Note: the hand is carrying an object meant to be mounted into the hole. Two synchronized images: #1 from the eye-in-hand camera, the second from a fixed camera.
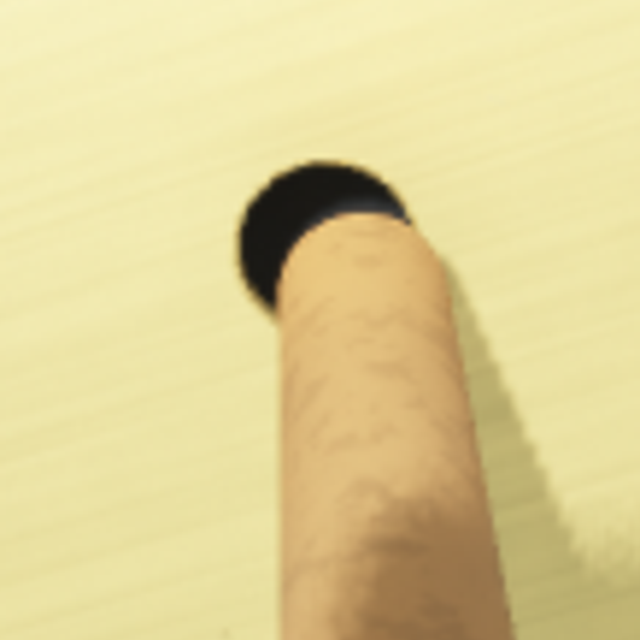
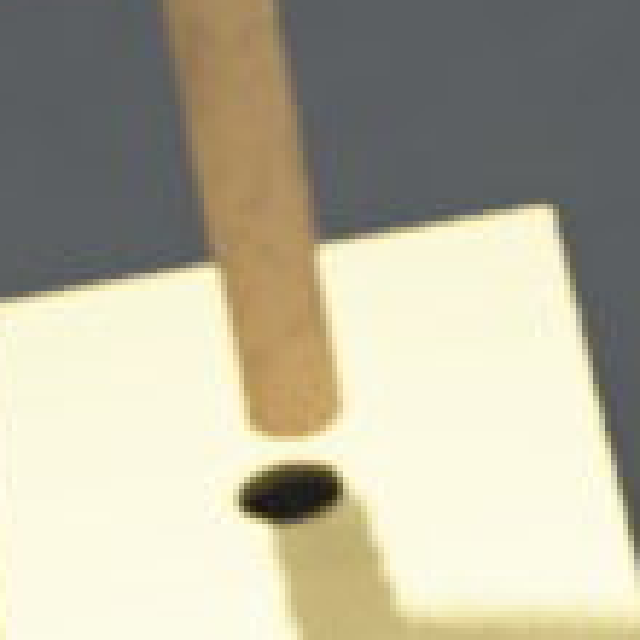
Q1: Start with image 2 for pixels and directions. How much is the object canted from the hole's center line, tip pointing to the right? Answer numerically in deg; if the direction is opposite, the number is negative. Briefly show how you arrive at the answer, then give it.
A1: Tip at [296, 416]
50 mm back along its center line: [234, 86]
If it were straight, that would be at [231, 83]
The difference has a component of 2.9 px to the right
At about 8.12 px/mm, that's 2.9 / 8.12 = 0.4 mm
Its tail end leans asin(0.4 / 50) = 0° that way
Answer: 0
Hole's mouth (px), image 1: [326, 251]
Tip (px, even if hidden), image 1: [363, 292]
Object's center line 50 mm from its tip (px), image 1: [388, 564]
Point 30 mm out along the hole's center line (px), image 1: [328, 376]
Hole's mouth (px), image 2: [289, 490]
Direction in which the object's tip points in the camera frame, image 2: [0.11, 0.80, 0.59]
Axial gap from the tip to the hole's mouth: 11.5 mm
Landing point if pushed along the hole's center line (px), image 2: [310, 489]
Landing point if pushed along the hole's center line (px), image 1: [360, 248]
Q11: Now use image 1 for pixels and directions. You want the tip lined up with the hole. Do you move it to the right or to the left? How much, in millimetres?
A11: Left, 2.9 mm
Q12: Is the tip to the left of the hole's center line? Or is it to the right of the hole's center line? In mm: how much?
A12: Right, 2.9 mm
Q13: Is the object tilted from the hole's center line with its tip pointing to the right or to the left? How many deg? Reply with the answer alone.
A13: Left, 1°
